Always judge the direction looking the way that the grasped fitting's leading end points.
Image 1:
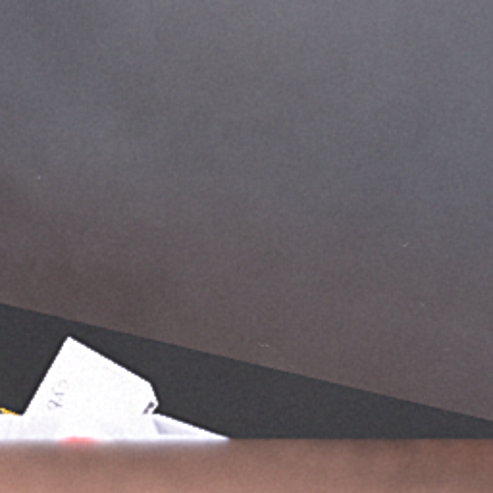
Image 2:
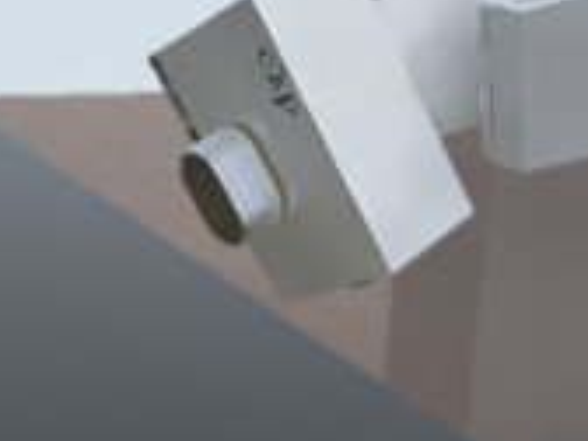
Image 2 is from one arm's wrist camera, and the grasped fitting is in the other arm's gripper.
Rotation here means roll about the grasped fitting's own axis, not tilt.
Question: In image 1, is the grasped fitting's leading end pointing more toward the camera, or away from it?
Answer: Away
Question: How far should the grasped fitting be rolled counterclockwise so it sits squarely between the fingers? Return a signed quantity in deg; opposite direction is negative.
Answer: 30
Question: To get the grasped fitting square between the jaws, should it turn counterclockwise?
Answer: Yes
